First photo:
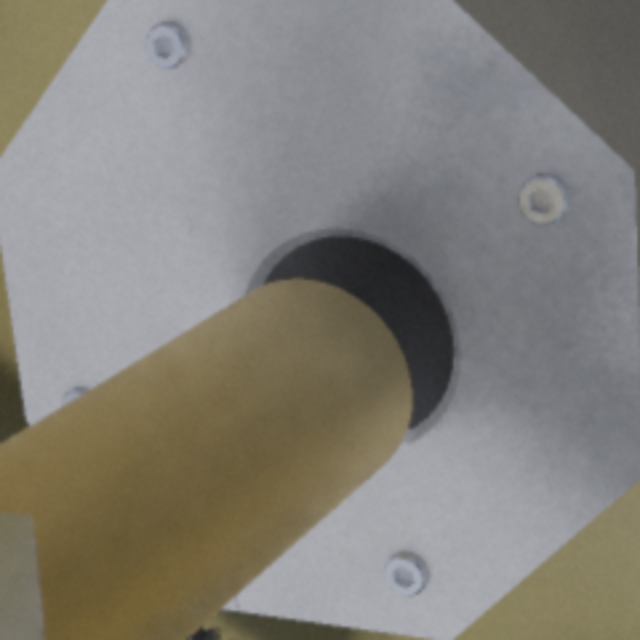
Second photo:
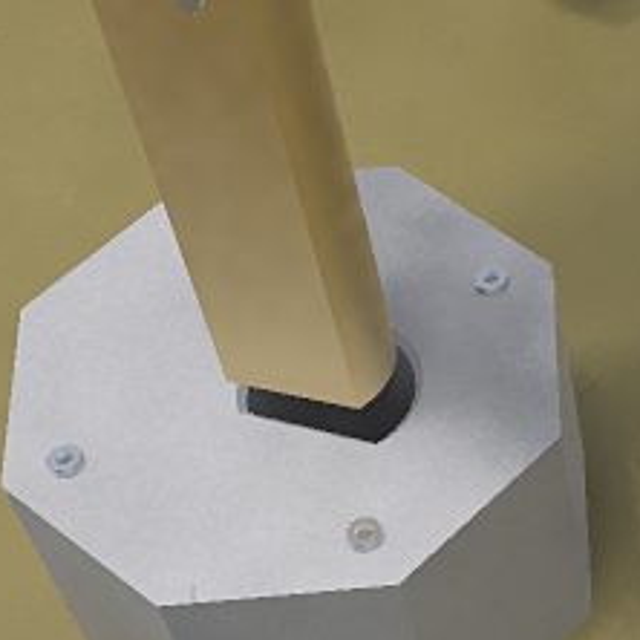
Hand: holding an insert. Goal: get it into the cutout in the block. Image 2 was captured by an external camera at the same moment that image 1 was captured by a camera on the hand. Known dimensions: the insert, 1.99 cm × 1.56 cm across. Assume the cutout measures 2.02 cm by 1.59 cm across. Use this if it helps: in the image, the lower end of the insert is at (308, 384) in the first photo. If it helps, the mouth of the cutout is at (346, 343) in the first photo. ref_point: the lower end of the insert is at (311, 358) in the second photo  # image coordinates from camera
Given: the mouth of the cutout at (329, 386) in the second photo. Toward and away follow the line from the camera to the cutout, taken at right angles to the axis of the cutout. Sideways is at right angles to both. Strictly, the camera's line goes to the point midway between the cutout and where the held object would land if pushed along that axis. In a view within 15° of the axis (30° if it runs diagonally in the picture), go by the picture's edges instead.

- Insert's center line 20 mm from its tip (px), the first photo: (204, 461)
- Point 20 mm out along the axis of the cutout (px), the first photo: (248, 417)
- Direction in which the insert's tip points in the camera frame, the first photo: [0.54, -0.33, 0.77]
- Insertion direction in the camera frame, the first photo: [0.55, -0.34, 0.76]
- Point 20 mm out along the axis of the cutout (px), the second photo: (293, 271)
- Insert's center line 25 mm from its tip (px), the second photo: (263, 202)
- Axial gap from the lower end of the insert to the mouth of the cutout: 7 mm
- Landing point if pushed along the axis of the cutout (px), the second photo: (323, 397)
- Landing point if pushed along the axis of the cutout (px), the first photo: (341, 359)
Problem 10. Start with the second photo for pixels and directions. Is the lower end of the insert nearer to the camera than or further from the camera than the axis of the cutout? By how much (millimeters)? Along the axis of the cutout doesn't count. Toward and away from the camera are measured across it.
Nearer, 1 mm
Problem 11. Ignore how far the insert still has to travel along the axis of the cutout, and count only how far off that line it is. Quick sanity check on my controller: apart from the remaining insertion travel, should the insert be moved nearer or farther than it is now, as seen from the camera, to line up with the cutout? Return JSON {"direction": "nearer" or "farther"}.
{"direction": "farther"}
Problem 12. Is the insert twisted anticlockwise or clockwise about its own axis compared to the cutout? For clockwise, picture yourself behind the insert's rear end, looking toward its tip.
Anticlockwise
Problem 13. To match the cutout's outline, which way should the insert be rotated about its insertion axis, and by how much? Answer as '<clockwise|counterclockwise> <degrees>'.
clockwise 2
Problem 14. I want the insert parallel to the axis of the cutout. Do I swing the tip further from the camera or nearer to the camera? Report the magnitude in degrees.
Further, 1°
